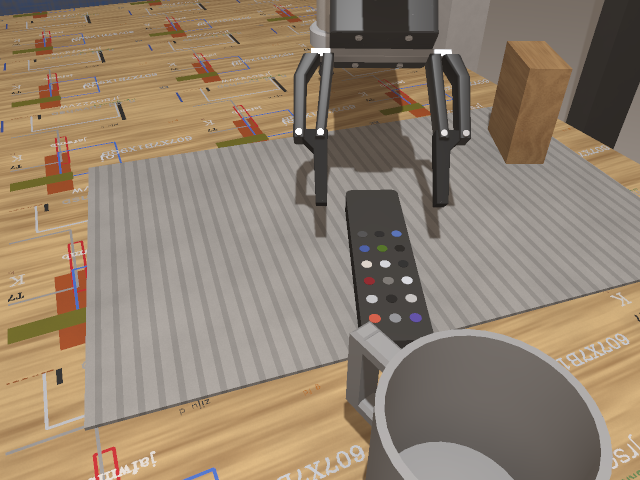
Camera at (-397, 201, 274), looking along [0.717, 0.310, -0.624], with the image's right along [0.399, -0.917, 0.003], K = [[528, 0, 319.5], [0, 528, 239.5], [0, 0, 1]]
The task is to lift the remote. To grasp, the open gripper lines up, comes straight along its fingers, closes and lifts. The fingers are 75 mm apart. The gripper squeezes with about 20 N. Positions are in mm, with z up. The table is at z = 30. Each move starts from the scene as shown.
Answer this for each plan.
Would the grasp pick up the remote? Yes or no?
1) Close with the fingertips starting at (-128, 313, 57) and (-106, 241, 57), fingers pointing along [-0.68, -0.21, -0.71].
No
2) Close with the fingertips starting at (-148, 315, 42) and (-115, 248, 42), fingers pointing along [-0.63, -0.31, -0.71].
Yes
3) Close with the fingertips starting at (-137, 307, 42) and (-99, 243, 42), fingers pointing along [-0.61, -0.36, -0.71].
Yes
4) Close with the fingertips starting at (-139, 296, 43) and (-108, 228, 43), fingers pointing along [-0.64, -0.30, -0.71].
Yes
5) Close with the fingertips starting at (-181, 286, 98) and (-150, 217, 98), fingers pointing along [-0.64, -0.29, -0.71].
No
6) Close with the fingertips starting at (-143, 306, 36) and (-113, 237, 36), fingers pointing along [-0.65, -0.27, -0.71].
Yes
